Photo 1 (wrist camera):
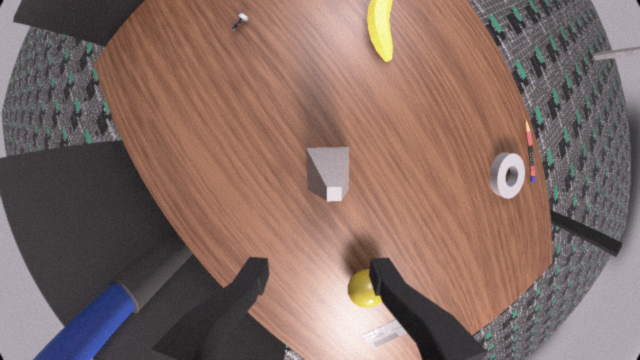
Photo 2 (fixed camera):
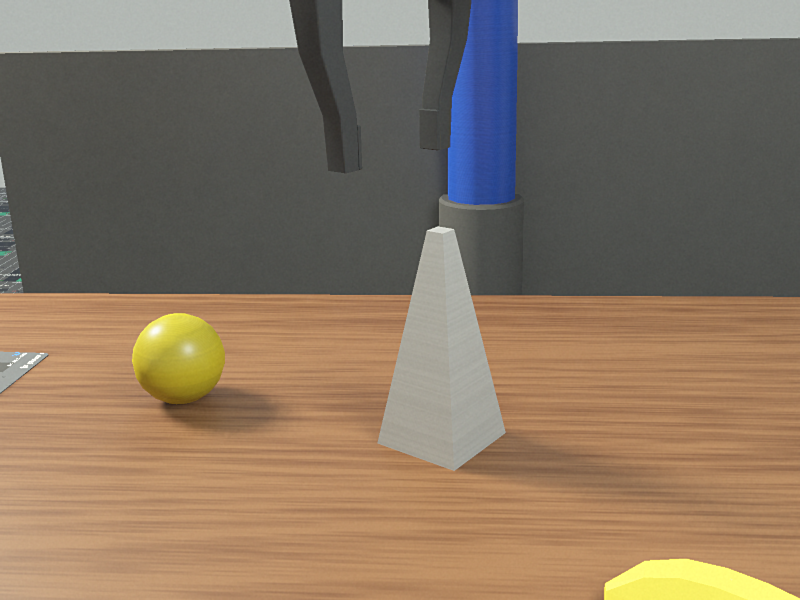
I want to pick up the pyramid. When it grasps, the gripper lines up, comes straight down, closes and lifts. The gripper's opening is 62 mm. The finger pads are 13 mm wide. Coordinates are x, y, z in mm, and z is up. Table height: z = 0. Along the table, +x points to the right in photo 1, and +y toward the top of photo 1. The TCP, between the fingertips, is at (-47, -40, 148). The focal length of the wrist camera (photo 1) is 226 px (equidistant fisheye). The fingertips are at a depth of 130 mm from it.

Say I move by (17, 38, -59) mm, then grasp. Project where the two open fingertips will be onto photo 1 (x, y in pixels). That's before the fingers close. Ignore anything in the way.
(302, 185) and (378, 186)

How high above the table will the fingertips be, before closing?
89 mm

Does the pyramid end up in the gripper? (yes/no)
yes

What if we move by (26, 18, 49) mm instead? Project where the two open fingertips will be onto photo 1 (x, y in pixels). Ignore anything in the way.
(304, 296) and (450, 285)

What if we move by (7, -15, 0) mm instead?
(282, 285) and (378, 284)
